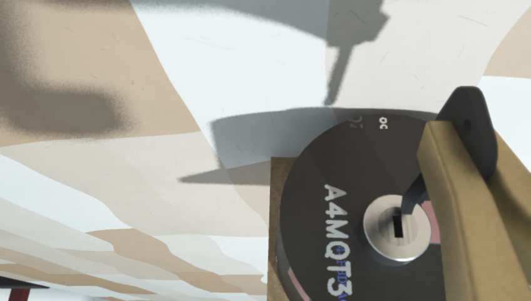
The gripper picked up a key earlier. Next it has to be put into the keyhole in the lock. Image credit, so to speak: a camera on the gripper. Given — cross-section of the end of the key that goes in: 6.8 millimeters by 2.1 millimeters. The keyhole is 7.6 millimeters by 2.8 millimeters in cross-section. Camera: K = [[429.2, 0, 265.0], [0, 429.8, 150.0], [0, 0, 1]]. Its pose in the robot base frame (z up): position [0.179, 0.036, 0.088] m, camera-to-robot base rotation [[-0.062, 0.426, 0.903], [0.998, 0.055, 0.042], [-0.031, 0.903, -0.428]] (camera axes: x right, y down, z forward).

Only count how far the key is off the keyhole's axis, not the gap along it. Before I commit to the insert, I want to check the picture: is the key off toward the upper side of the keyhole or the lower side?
It's off toward the upper side in the picture.
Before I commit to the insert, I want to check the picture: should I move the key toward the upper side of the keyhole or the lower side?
Move it toward the lower side in the picture.
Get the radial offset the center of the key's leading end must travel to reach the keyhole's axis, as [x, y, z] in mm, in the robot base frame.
[0.1, -2.0, 4.9]
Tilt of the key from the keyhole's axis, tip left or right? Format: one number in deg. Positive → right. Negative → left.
0.3
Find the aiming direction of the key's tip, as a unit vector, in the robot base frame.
[1.00, 0.06, 0.04]
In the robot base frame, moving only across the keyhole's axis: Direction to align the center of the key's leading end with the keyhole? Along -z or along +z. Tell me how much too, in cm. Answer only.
+z, 0.49 cm
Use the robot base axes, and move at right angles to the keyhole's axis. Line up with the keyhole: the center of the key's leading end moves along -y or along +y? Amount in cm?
-y, 0.20 cm
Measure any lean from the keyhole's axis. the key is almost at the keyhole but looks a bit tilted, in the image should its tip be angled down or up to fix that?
its tip should be angled up.
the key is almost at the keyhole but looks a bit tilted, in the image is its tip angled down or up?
its tip is angled down.
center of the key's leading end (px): (404, 209)
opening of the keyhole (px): (397, 226)
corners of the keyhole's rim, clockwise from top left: (392, 214), (401, 214), (403, 238), (394, 237)
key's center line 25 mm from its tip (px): (431, 177)
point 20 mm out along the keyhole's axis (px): (418, 206)
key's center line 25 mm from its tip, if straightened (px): (432, 181)
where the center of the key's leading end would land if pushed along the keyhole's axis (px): (402, 211)
